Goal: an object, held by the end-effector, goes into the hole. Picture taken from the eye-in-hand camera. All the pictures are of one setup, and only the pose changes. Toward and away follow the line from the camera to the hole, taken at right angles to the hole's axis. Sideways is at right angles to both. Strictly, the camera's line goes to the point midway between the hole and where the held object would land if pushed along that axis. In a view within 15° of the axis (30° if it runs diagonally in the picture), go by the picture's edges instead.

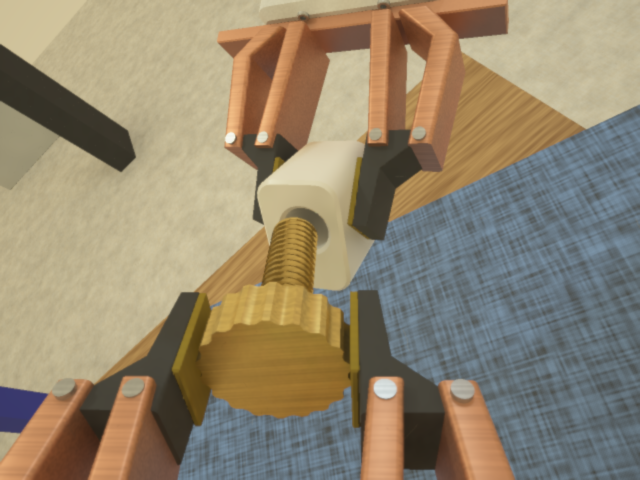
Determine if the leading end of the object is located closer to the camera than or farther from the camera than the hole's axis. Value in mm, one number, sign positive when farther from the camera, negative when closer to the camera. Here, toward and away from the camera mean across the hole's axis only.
-0.7
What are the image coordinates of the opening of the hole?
(304, 231)

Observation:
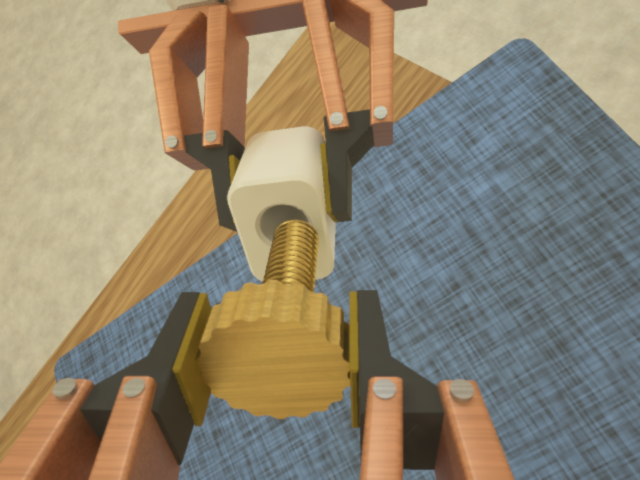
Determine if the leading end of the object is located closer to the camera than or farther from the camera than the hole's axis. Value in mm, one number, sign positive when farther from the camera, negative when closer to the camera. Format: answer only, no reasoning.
2.1
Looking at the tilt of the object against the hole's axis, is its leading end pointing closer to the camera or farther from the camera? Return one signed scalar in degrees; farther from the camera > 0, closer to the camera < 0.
1
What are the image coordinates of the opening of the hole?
(284, 227)

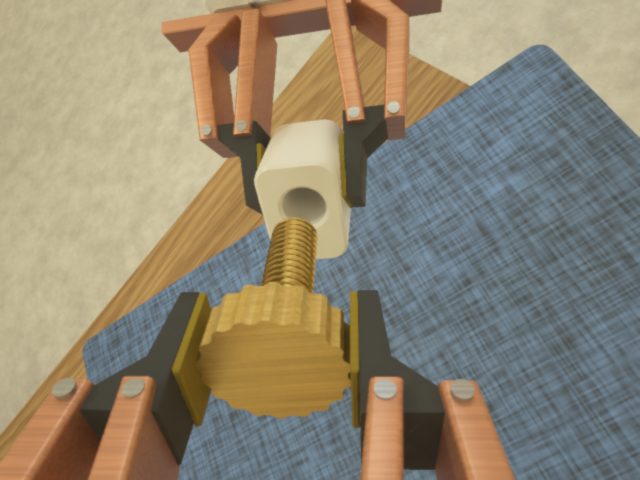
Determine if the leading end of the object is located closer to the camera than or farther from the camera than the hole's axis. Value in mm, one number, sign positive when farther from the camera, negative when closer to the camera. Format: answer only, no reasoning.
-3.0
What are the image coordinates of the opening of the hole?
(303, 208)

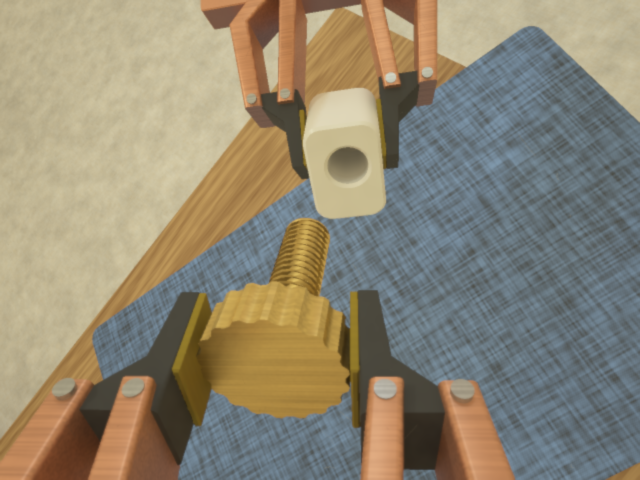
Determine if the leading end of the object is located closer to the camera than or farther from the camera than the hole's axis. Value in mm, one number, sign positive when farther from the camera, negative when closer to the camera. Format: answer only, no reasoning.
1.9
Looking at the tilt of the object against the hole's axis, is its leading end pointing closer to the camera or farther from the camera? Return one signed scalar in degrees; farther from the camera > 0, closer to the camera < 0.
0
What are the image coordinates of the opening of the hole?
(347, 167)

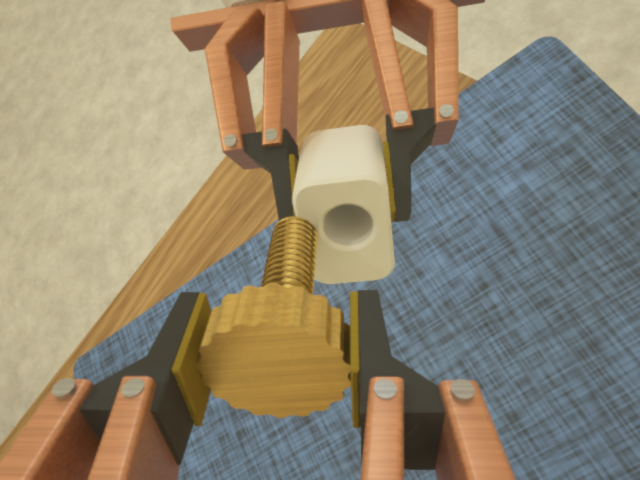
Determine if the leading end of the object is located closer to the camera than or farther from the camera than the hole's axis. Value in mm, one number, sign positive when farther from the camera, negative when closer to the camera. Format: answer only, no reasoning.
3.7
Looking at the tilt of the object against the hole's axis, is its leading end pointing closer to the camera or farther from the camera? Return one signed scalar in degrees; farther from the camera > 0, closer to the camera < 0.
-1
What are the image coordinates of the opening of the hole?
(348, 228)

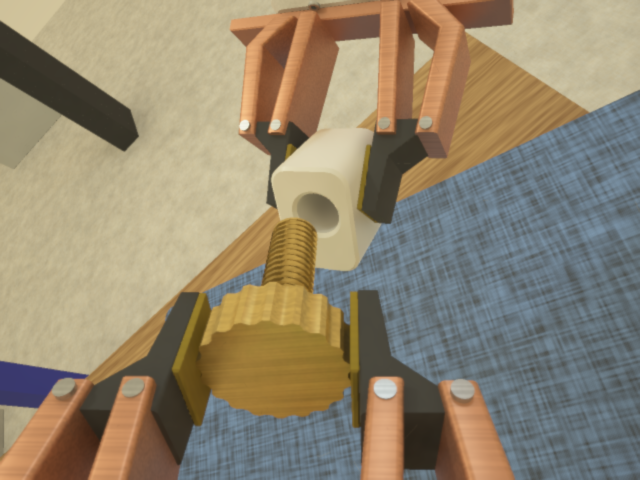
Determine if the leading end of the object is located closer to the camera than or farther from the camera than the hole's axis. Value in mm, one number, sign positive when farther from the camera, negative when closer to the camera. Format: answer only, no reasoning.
-2.0
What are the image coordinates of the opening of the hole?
(316, 215)

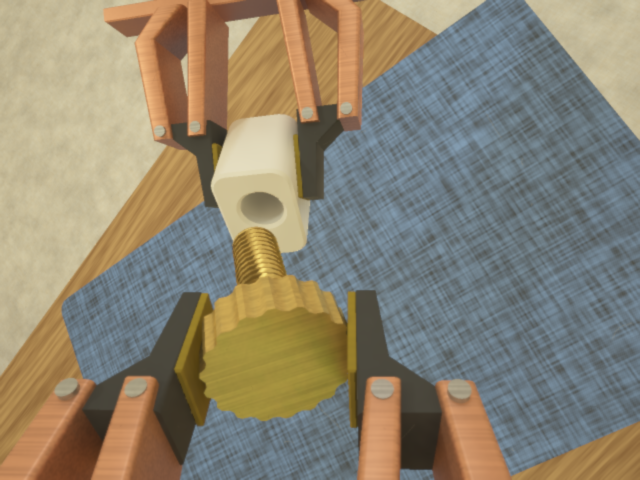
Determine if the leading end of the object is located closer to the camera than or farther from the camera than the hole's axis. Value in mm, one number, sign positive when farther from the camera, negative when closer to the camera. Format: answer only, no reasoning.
-7.0
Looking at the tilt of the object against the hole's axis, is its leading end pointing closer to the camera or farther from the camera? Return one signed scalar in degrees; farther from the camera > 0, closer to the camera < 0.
17
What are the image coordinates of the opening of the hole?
(261, 211)

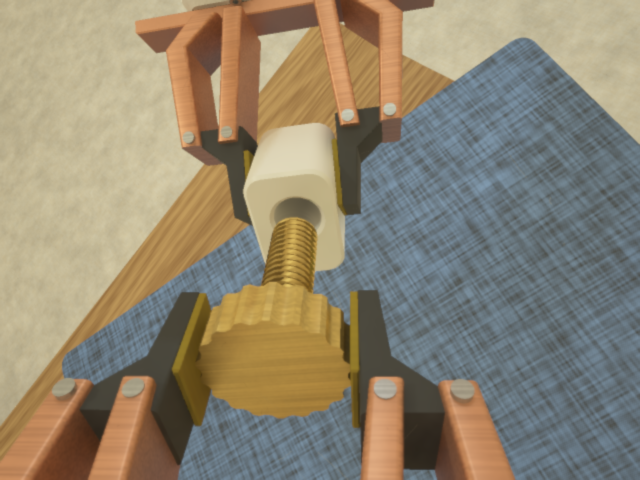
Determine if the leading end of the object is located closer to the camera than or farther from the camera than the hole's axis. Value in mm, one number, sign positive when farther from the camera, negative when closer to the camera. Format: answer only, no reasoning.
0.0
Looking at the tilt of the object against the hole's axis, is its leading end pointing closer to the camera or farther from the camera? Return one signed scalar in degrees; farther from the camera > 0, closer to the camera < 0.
0
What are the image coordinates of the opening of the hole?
(297, 219)
